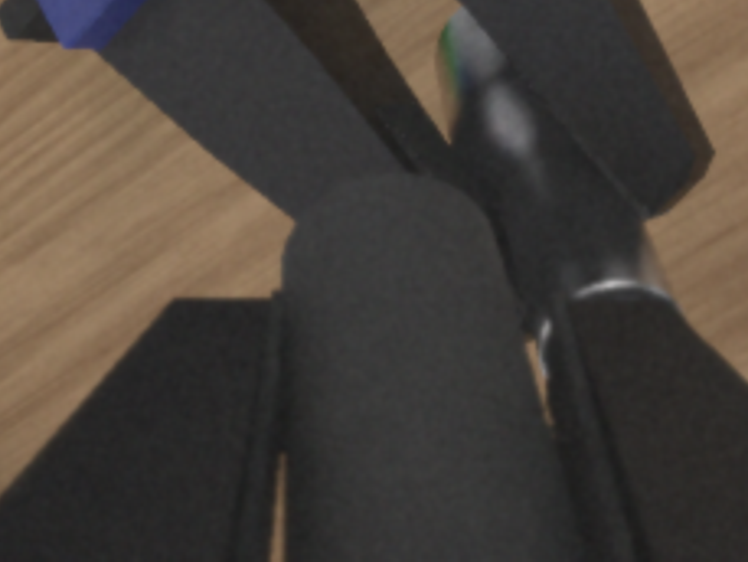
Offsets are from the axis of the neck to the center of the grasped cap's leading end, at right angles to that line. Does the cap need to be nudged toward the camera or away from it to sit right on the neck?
Away from it

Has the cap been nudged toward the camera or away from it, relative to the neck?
Toward it

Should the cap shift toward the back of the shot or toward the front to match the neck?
Toward the back

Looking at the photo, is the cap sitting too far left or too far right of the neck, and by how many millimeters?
Too far left, 17.2 mm

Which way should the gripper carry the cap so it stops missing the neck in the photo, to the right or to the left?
It should carry it to the right.

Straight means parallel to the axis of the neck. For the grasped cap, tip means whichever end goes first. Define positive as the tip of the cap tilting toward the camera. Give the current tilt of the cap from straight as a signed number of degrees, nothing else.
4

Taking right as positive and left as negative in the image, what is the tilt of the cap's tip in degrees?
-2°

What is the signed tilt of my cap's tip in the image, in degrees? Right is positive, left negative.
-2°

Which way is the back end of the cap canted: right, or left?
It's canted right.
